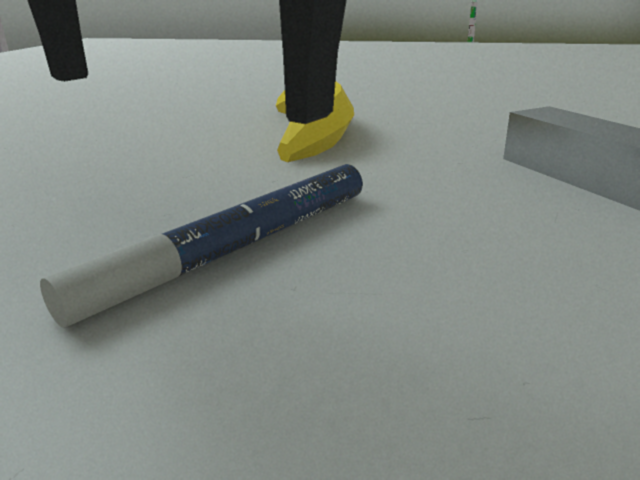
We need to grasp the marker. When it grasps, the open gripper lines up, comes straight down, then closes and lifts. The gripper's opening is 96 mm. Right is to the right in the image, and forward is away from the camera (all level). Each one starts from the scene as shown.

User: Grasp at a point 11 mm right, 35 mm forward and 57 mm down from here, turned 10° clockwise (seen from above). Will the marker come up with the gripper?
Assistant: Yes.

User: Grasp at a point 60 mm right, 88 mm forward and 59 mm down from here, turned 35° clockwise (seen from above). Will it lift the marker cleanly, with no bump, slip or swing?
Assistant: No.

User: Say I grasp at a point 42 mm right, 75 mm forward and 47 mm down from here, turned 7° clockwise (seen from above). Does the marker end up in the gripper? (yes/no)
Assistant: no

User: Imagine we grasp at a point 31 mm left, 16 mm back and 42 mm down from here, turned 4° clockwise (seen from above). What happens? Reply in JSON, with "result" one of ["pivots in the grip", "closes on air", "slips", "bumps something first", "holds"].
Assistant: {"result": "closes on air"}

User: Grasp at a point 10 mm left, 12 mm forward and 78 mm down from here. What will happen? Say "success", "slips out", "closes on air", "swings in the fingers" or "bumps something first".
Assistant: bumps something first
